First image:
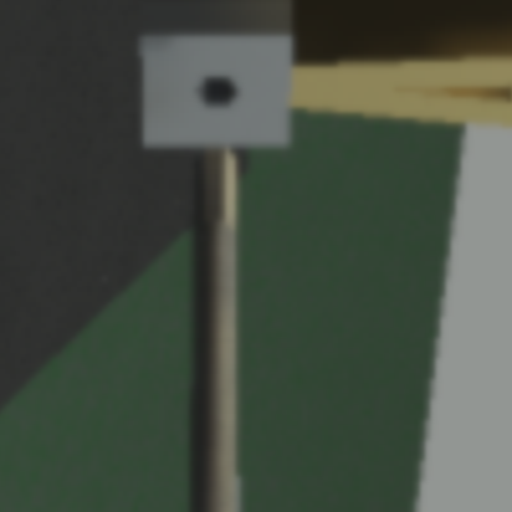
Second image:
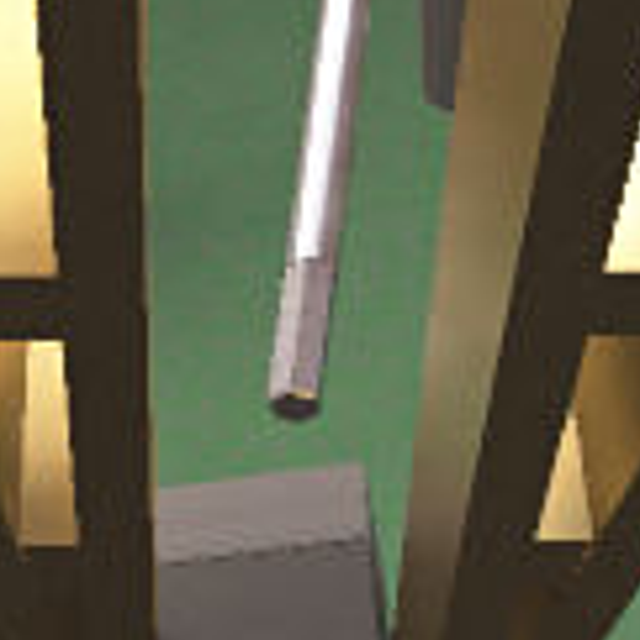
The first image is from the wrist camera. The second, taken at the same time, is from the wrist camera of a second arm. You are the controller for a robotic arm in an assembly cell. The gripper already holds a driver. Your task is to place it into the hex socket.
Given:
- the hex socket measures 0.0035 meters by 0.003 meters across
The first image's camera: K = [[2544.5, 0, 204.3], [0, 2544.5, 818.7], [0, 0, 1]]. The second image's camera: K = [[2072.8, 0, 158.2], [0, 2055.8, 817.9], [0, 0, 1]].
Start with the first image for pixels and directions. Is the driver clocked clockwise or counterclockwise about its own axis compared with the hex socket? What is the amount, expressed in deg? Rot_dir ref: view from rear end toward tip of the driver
Can't tell exactly from this view: probably between 5 degrees clockwise and 25 degrees counterclockwise. A closer look or another angle would help.
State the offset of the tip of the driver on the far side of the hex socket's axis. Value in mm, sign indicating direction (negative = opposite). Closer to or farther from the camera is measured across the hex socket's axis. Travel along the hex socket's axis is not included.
-2
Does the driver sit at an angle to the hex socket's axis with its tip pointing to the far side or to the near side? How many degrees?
9 degrees to the far side
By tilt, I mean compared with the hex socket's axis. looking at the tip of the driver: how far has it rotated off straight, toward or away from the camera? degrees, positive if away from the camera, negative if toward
+9°
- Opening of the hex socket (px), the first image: [216, 92]
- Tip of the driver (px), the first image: [214, 159]
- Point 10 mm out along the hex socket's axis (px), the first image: [216, 181]
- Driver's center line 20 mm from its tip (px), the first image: [213, 322]
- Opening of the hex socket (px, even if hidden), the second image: [273, 539]
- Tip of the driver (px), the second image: [293, 408]
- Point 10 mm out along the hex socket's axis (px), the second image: [265, 399]
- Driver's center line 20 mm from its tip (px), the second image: [326, 153]
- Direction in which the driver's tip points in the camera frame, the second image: [-0.13, 0.89, -0.44]
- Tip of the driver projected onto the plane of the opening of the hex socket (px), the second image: [301, 537]
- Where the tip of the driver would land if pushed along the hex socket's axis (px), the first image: [214, 76]
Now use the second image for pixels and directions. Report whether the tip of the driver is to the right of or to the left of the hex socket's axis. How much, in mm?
2 mm right
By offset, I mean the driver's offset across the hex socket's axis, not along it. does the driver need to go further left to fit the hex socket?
yes
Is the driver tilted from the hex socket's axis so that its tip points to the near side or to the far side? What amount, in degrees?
1 degree to the far side
